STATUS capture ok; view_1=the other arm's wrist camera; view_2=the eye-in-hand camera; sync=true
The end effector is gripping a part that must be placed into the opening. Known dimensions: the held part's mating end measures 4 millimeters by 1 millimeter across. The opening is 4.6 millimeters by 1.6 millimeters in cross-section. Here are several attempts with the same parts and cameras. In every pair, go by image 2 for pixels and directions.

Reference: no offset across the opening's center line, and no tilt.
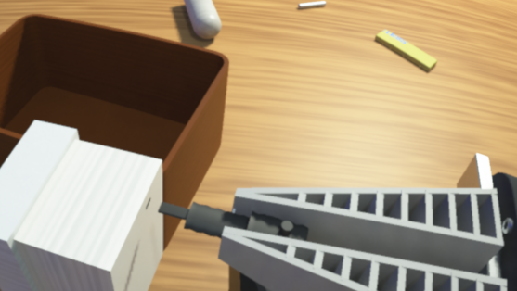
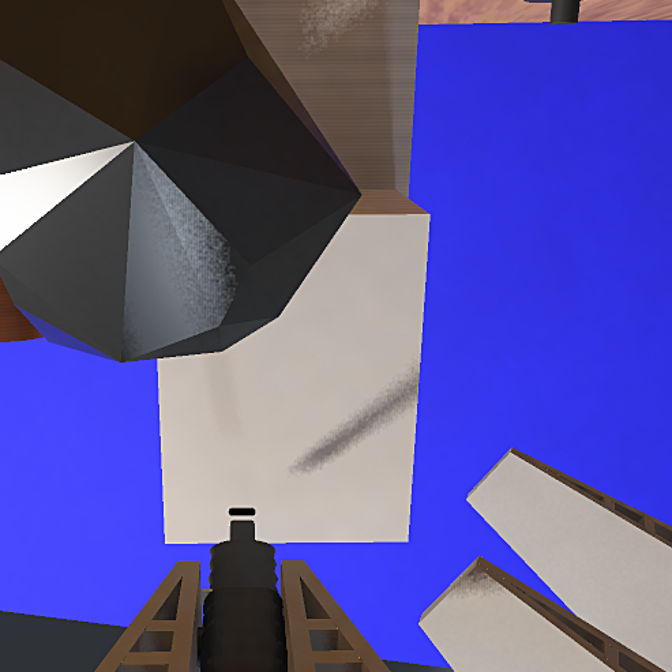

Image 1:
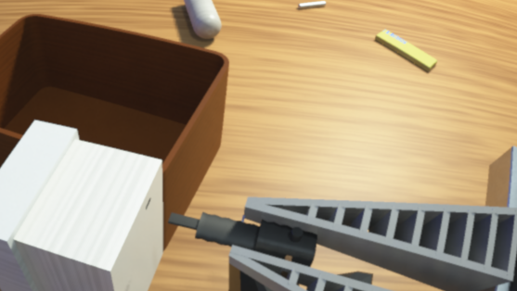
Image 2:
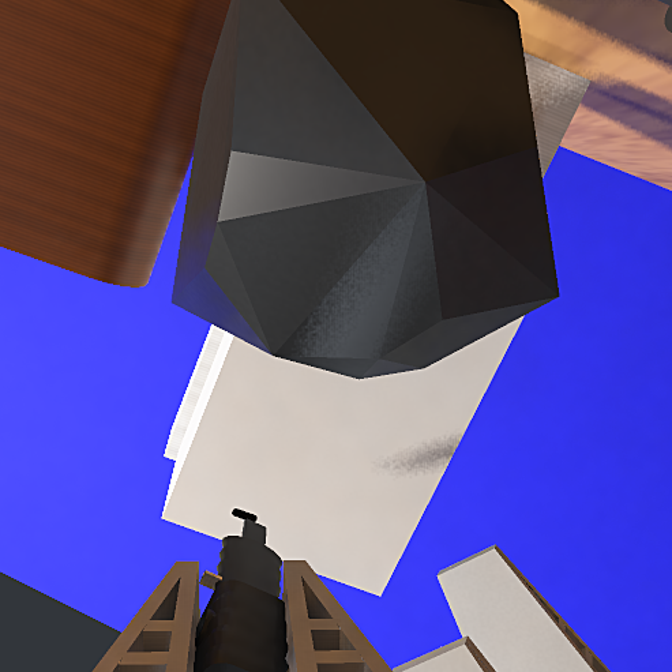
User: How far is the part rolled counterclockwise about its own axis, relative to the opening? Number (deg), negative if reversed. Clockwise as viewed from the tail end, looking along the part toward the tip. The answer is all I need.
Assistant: -3

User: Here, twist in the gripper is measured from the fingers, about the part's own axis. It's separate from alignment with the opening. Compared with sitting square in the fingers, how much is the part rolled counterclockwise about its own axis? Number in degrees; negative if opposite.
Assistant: -25

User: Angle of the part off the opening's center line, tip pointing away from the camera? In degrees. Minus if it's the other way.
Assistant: 0

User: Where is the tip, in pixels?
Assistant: (255,525)

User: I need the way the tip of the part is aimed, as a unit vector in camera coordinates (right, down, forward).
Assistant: [0.07, -0.33, 0.94]

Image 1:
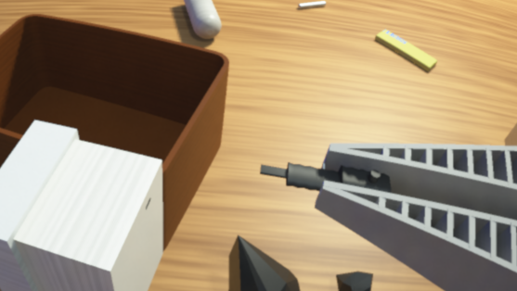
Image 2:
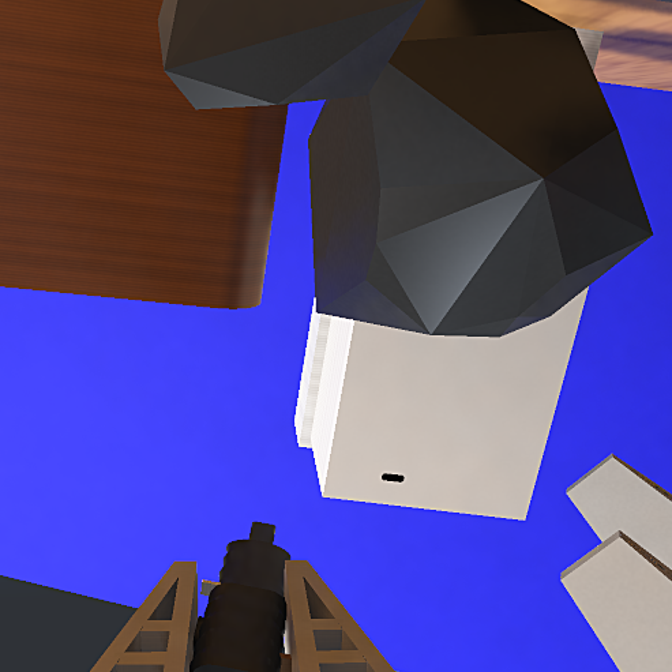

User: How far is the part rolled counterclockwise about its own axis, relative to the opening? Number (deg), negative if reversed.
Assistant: -1

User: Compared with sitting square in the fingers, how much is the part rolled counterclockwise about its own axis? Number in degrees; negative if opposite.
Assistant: -9

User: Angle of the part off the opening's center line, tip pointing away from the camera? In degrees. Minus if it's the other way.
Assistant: 3

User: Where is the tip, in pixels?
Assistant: (264,525)

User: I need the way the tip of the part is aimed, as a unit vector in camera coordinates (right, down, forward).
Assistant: [0.12, -0.33, 0.94]

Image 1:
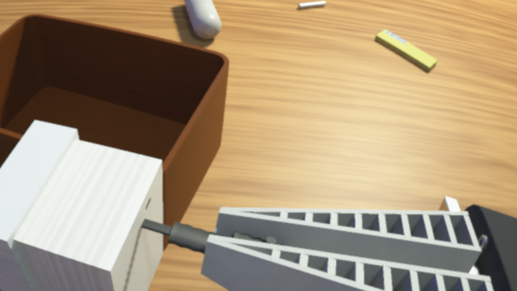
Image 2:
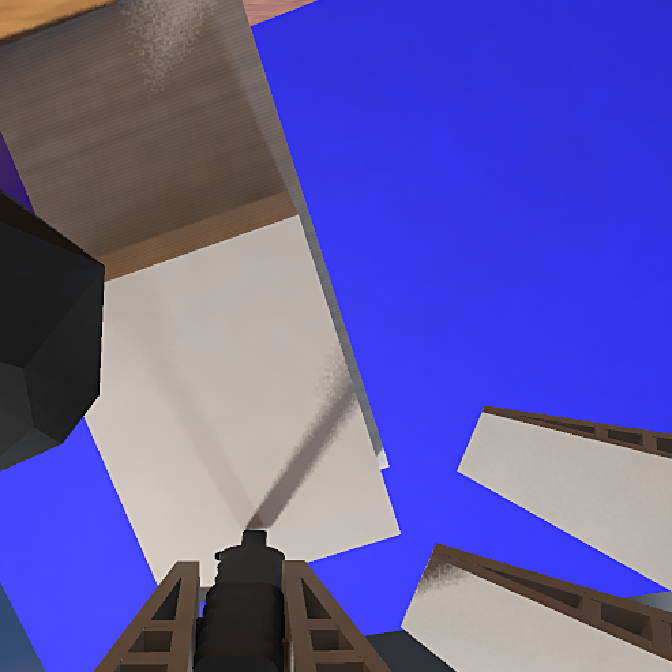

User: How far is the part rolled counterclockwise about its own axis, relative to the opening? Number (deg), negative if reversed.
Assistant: -19

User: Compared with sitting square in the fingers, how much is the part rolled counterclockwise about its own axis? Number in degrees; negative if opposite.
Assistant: 0

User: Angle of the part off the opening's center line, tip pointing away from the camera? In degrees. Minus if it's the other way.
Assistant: 5

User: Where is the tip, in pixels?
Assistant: (255,532)

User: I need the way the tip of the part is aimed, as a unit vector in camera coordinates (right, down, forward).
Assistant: [0.07, -0.26, 0.96]

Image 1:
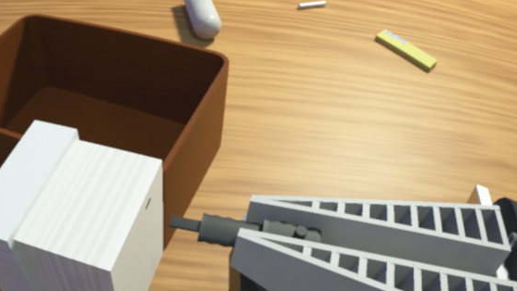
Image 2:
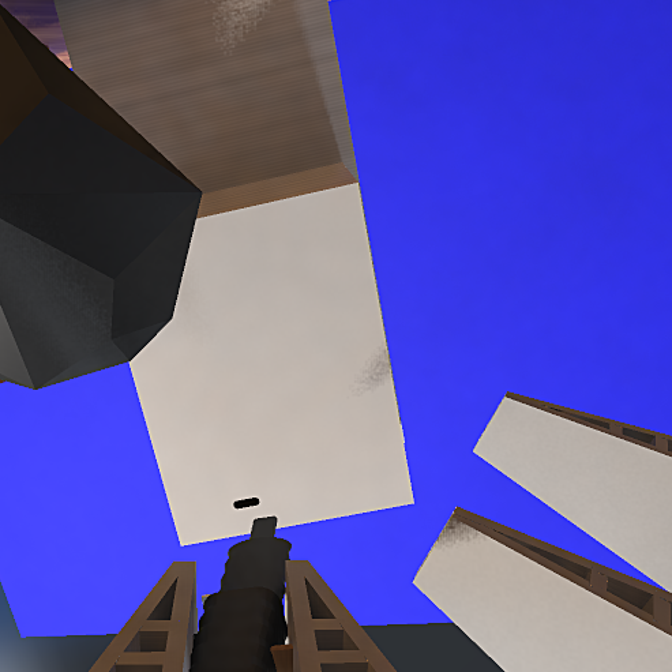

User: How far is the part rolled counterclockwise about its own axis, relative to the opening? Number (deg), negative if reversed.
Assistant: 1

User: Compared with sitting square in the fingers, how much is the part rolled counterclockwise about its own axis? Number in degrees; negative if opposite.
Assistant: 13

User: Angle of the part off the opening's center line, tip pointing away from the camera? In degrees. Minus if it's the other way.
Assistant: -1

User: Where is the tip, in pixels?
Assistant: (265,519)

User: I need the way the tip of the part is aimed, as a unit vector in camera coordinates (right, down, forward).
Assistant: [0.13, -0.37, 0.92]
